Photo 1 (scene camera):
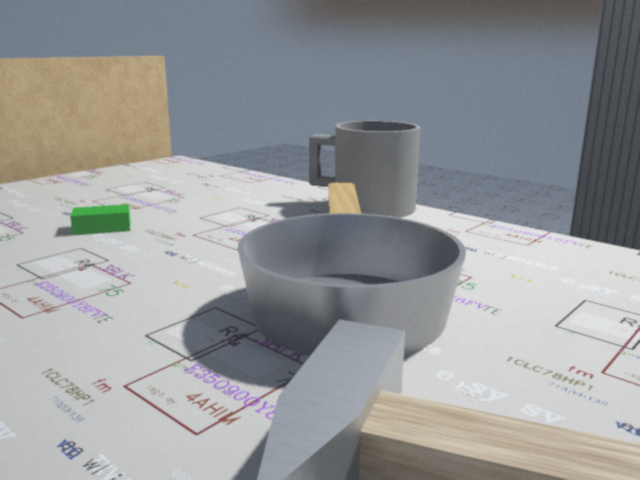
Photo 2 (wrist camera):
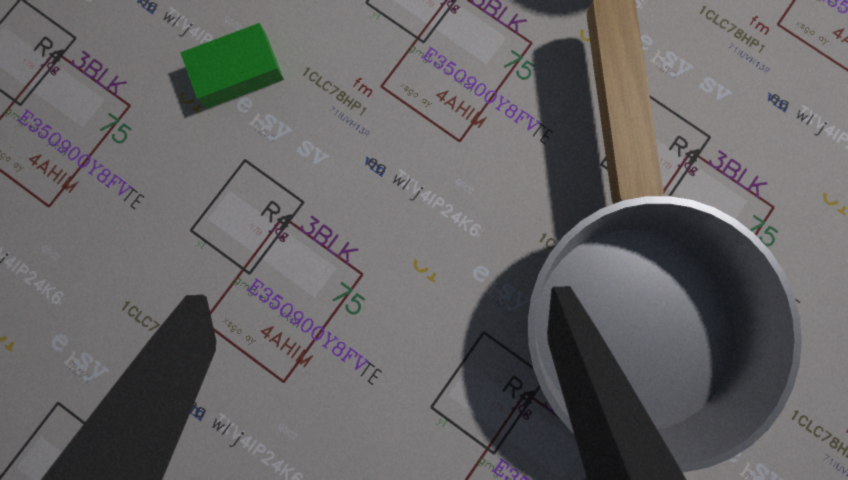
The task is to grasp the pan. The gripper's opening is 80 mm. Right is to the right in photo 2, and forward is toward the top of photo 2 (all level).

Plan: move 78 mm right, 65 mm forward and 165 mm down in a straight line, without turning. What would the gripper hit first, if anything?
The pan
